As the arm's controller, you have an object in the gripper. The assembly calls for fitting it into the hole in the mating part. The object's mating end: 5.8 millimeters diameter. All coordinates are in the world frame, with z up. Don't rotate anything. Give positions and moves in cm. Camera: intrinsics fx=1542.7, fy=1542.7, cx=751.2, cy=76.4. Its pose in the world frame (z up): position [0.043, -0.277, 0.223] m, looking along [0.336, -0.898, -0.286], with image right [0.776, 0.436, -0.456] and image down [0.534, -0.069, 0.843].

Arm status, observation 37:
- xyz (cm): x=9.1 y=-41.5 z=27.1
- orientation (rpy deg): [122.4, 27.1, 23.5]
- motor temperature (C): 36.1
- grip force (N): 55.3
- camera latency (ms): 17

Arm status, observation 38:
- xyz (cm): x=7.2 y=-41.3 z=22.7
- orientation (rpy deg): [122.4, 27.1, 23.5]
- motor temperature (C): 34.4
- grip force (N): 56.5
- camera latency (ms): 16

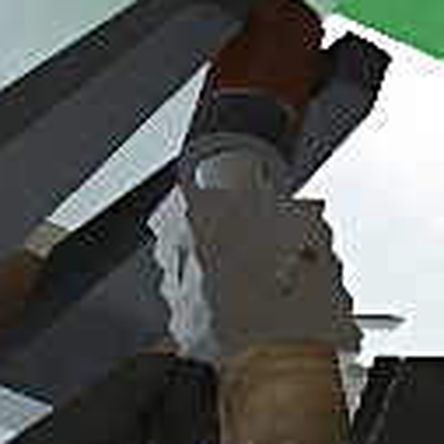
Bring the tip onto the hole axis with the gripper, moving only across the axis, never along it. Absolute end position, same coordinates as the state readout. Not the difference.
x=7.4 y=-41.7 z=23.0
